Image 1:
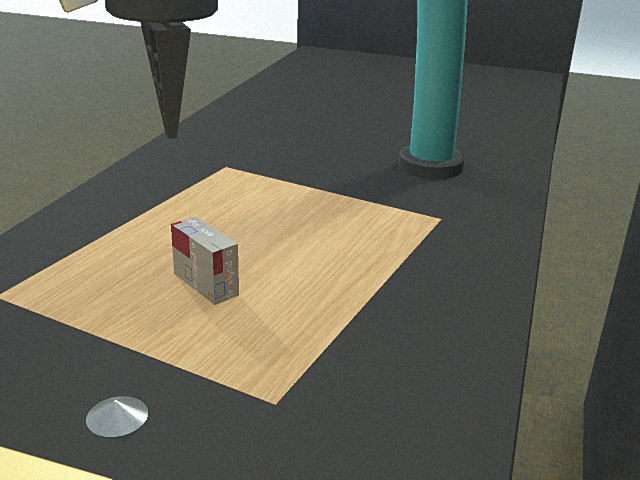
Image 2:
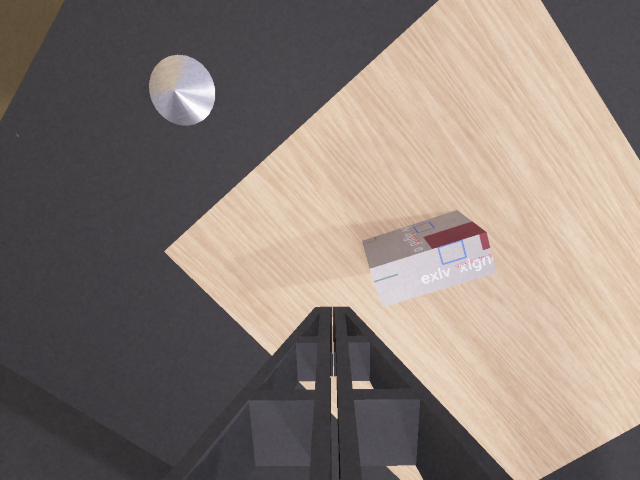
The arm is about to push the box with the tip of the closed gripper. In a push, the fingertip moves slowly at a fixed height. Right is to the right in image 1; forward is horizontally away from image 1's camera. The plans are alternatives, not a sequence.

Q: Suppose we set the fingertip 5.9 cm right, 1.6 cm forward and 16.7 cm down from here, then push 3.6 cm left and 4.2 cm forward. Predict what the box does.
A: It slides along with almost no turn.

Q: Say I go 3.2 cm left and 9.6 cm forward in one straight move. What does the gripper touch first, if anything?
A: Nothing

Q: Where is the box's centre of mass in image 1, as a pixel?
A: (204, 259)

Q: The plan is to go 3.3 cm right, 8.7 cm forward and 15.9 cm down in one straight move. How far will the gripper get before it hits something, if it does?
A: About 14.4 cm

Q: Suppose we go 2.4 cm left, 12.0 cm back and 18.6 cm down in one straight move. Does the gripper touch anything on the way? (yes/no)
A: yes
